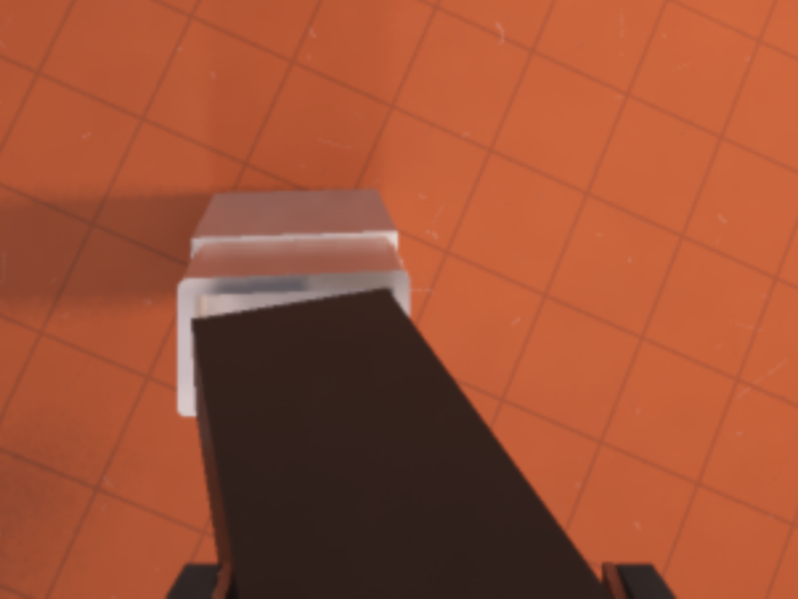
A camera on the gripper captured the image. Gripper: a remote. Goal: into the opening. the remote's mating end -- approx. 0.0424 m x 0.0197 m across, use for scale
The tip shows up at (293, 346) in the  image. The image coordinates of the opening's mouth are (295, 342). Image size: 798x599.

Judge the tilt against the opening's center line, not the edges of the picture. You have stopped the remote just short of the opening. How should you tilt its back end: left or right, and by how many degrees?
Left, 11°

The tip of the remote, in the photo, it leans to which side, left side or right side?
left

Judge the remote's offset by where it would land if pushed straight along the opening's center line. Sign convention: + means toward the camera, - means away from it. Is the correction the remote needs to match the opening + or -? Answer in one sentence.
The correction is -.

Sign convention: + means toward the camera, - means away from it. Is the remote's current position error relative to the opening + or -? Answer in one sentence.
The error is +.

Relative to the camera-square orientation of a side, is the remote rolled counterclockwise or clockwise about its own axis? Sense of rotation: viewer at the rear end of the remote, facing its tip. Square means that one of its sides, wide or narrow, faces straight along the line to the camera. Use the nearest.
Clockwise
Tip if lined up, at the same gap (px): (295, 363)
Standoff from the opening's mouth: 13 mm
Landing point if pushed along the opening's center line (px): (294, 326)

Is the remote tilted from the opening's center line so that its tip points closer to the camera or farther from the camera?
Closer

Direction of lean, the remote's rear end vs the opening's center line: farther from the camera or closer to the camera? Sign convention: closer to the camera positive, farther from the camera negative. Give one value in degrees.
-7

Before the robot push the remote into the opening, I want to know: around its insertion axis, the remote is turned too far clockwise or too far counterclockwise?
Too far counterclockwise
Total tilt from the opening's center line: 13 degrees
